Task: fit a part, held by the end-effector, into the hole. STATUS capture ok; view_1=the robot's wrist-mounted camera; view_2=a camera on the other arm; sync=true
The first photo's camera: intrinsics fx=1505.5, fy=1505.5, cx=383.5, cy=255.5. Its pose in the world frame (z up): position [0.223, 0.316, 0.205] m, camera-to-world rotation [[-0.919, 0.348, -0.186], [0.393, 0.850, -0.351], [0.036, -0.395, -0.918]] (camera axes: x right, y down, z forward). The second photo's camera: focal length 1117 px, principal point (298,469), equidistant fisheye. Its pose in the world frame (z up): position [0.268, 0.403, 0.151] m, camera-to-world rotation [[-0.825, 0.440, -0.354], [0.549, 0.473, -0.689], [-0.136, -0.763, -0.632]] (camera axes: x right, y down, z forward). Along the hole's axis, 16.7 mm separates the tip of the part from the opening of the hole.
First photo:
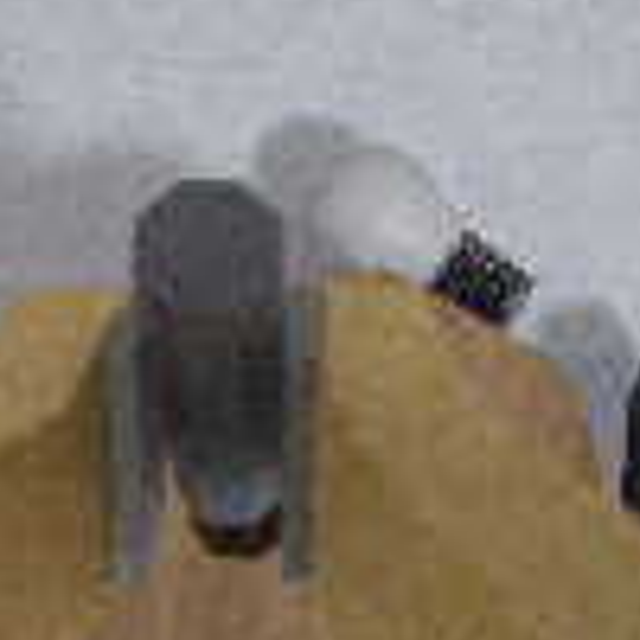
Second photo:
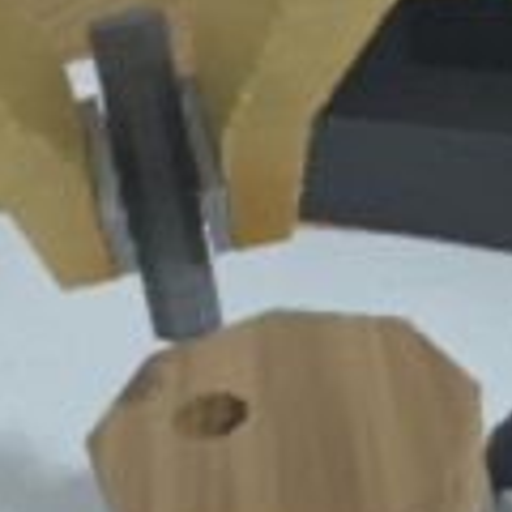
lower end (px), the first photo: (233,472)
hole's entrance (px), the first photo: (244,504)
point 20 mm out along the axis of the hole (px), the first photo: (233,449)
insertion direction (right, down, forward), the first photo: [-0.04, 0.40, 0.92]
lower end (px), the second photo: (187,325)
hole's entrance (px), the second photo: (209,415)
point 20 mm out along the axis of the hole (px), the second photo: (183,300)
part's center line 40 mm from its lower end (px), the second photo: (130,45)
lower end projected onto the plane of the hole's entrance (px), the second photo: (209,420)
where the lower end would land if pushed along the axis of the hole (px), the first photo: (242,516)
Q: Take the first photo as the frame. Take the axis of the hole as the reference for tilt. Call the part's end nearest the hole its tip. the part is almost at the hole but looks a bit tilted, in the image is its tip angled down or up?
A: its tip is angled down.
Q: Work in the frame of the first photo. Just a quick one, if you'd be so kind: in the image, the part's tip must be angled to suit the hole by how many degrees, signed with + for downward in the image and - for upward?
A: -5°
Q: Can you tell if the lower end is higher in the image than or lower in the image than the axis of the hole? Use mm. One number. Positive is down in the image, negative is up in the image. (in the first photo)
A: 1.2
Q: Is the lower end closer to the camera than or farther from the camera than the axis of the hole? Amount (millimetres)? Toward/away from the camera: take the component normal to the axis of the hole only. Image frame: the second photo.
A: closer, 1.2 mm
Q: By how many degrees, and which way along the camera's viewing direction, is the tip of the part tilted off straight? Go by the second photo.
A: 5° toward the camera
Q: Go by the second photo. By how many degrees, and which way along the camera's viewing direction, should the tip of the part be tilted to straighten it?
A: 5° away from the camera
